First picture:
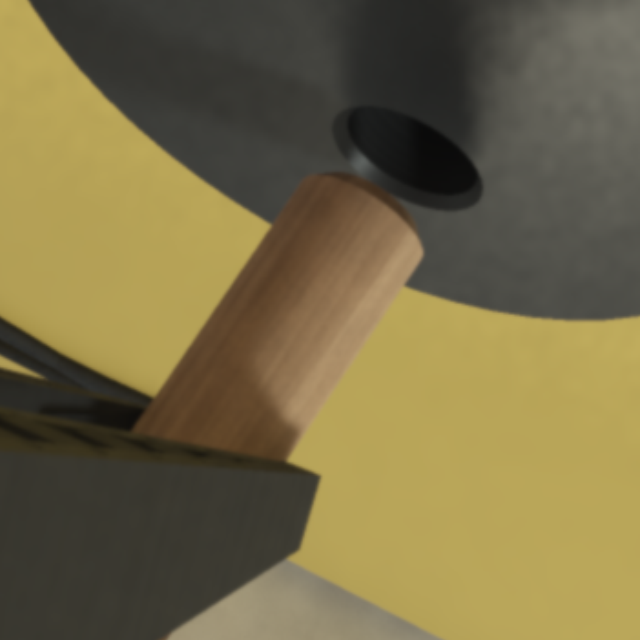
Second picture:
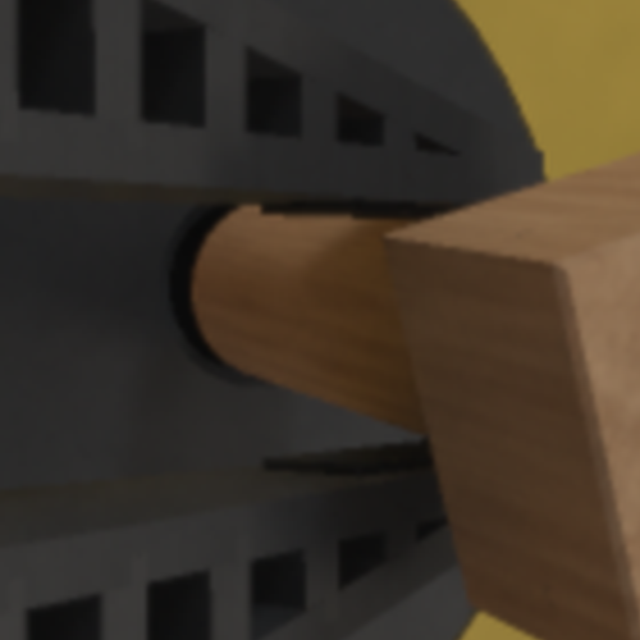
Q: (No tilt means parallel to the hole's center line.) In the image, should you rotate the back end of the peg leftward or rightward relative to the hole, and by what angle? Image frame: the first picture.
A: Rightward, 4°
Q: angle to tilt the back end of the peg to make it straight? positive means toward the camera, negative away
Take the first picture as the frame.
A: +3°
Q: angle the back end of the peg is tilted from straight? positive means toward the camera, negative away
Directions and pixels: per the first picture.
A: -3°
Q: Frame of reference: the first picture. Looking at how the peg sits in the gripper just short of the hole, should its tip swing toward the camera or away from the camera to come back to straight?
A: Its tip should swing 3° away from the camera.
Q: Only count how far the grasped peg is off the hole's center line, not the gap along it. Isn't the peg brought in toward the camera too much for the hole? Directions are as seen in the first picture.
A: Yes
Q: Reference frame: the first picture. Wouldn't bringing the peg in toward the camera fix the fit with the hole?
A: No
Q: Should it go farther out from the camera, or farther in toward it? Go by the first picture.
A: Farther out from the camera, 1.4 mm.
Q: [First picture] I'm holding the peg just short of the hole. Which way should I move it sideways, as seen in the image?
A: Right.
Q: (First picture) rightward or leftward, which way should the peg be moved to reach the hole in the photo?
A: rightward
